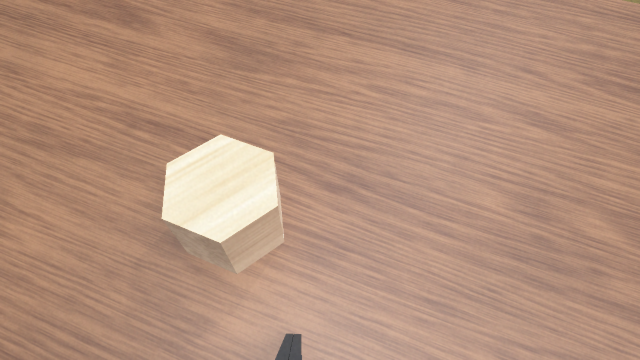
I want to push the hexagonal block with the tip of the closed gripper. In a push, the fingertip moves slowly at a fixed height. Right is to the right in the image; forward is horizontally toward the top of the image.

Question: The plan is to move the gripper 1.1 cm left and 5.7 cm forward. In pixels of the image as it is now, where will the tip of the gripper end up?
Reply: [275, 213]

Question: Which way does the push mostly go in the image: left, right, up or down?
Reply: up

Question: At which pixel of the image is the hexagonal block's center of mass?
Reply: [229, 205]

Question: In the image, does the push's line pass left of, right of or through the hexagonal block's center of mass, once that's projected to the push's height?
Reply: Right of it

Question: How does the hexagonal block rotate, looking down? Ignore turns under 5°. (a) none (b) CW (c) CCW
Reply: c

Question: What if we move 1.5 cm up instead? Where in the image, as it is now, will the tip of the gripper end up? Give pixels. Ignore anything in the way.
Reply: [291, 333]
